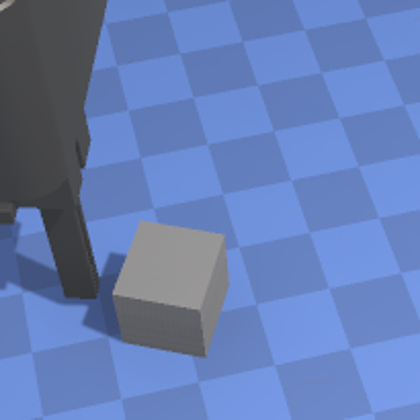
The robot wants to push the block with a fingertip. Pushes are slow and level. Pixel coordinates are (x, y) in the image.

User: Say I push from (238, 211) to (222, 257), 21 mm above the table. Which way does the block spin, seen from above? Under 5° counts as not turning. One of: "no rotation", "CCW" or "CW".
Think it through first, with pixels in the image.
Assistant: In the image, it goes mostly down.
The center of mass is at (173, 289). Projected to the push's height, it's at (171, 280).
The push's line passes right of the center of mass.
Pushing down, right of the center of mass, turns it clockwise.
Answer: CW
